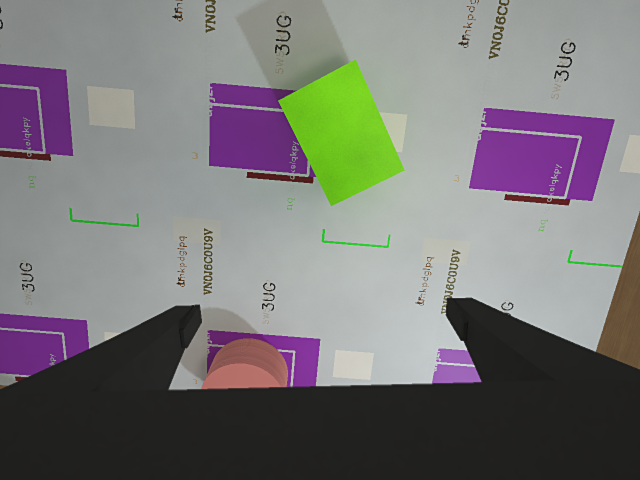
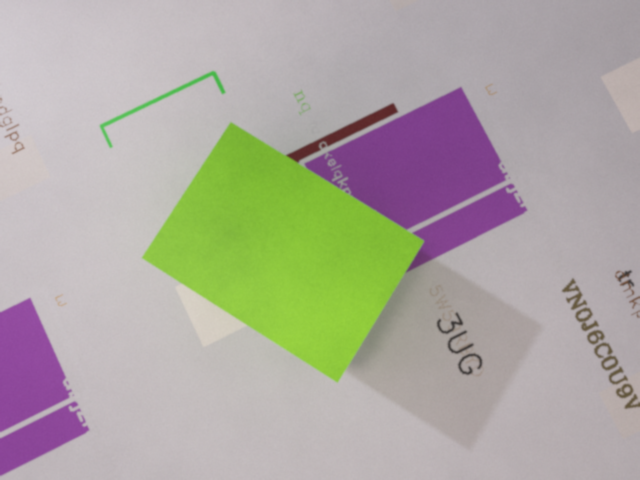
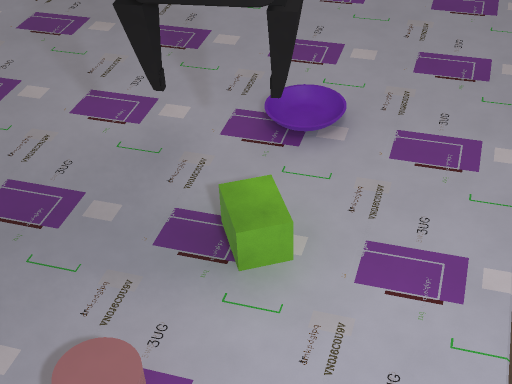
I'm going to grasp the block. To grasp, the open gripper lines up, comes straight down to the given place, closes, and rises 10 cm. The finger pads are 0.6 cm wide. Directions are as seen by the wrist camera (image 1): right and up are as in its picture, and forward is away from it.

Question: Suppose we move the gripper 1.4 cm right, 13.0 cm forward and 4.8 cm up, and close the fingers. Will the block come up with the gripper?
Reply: No
